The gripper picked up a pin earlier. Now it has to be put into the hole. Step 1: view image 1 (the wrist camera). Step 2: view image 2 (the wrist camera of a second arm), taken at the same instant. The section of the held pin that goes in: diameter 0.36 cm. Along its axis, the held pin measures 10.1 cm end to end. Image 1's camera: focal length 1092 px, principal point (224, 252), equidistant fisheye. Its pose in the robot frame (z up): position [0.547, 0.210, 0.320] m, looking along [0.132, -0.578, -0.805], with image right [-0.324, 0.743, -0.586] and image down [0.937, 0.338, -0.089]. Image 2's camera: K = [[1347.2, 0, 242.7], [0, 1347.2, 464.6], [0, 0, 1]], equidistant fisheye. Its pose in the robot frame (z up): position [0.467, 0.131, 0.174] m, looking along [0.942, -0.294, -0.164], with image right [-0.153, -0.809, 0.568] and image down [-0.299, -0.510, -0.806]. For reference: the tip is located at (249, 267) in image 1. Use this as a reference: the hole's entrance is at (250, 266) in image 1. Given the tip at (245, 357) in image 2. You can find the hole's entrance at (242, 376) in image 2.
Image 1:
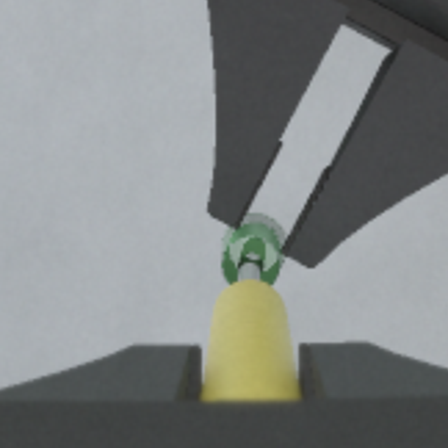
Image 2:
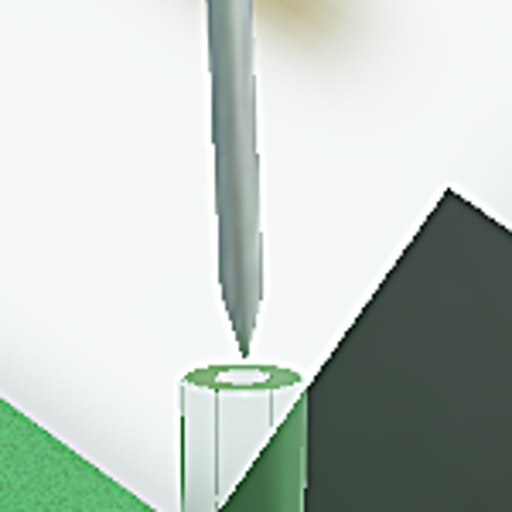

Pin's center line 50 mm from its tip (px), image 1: (250, 332)
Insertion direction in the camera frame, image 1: [0.05, -0.12, 0.99]
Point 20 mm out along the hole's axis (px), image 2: (242, 132)
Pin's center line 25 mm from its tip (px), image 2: (231, 50)
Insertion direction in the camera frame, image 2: [0.00, 0.95, 0.30]
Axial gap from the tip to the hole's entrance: 2 mm
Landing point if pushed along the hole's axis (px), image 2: (245, 376)
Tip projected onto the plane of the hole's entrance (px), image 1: (249, 266)
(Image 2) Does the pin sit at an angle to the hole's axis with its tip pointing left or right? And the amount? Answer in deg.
Right, 2.5 degrees
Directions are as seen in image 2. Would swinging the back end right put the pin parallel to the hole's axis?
Yes
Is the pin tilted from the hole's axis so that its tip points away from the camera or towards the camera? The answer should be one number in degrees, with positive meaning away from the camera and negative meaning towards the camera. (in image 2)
-0.8
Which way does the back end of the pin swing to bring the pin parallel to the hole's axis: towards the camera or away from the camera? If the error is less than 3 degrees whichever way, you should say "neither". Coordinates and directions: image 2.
neither
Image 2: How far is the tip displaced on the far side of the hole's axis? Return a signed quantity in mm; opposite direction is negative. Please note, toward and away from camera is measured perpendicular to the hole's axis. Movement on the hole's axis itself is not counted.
0
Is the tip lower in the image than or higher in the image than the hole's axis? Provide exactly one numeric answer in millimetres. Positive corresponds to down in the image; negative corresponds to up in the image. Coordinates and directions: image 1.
0
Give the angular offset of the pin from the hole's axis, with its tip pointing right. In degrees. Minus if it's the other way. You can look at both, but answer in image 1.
-1.8
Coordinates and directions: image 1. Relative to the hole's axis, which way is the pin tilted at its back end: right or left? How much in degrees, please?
Right, 1.8 degrees
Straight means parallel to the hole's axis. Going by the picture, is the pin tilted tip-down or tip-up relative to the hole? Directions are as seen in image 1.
tip-up
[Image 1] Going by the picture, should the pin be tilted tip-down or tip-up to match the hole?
tip-down
